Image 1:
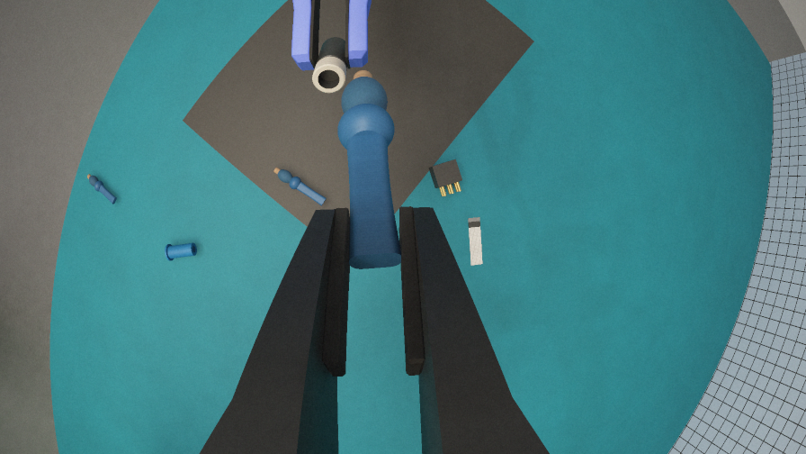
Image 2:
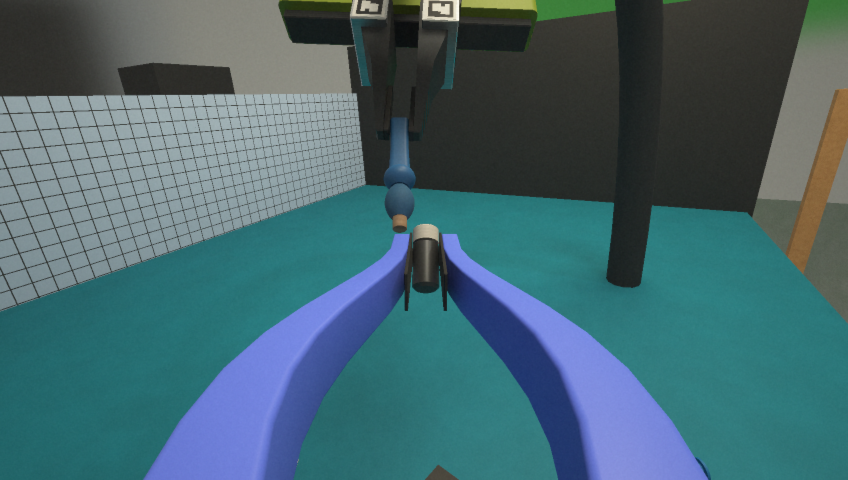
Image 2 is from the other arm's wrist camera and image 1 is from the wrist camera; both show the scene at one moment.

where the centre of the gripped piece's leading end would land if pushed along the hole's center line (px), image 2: (399, 229)
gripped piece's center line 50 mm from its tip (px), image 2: (399, 135)
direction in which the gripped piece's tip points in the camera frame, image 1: [-0.12, -0.82, 0.57]
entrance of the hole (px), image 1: (328, 79)
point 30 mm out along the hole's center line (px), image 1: (316, 142)
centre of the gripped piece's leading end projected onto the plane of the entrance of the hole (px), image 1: (363, 77)
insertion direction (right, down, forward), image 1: [-0.08, -0.79, 0.61]
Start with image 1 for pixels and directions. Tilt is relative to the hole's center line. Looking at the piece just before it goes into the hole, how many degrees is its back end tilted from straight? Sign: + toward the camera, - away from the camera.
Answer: -2°
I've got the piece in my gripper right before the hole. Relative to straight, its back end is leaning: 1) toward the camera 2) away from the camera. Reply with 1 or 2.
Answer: 2
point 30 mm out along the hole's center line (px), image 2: (425, 167)
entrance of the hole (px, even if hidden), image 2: (425, 229)
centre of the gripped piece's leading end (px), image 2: (399, 229)
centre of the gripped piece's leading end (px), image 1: (363, 78)
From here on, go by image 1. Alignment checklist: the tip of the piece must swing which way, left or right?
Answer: right
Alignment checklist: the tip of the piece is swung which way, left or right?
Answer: left
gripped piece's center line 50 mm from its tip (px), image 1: (372, 218)
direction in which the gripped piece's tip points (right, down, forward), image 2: [0.04, 0.86, -0.52]
